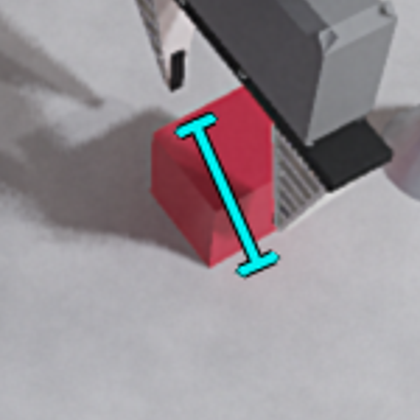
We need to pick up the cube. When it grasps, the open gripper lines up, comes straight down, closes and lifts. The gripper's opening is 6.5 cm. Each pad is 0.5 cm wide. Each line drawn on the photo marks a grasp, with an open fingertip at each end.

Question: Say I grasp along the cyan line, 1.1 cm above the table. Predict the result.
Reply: It's held firmly, and lifts cleanly.
